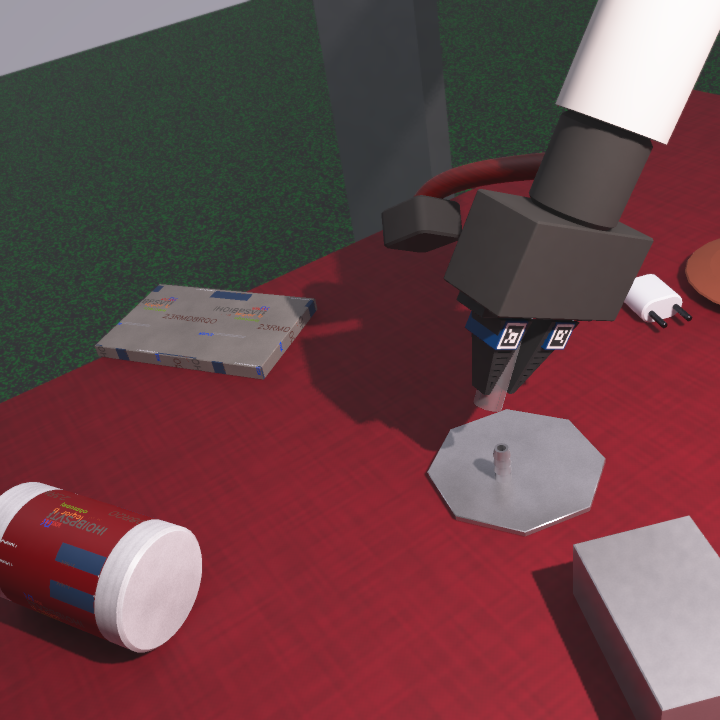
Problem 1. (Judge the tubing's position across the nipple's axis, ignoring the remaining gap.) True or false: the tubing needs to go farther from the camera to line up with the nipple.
False
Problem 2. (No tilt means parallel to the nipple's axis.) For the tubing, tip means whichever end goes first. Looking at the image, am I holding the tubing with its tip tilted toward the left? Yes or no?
Yes
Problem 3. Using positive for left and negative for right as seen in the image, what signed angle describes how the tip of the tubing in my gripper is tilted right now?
19°
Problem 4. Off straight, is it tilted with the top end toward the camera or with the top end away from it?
Top away
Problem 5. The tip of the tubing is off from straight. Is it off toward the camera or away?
toward
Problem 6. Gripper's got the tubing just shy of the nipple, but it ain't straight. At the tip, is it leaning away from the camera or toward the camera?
Toward
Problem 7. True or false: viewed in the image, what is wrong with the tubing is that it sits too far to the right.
False
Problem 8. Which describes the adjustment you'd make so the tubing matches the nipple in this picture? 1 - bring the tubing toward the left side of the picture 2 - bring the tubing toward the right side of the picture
2
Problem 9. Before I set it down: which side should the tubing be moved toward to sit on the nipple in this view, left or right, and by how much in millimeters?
Right, 6.3 millimeters
